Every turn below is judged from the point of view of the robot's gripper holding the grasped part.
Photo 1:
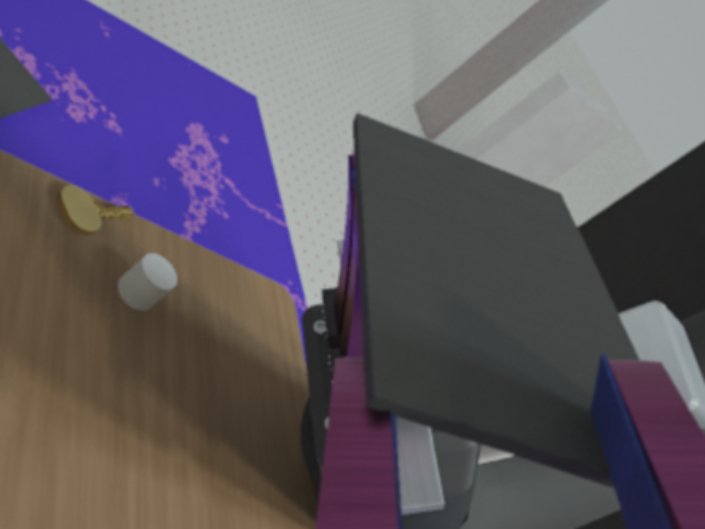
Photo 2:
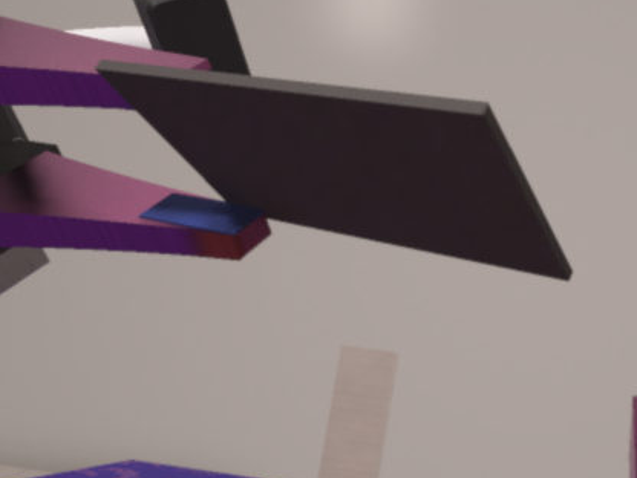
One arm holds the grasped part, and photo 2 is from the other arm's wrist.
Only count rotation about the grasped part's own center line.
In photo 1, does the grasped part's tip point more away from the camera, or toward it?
away
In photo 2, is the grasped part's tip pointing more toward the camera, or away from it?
toward
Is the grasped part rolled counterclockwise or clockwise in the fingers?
clockwise
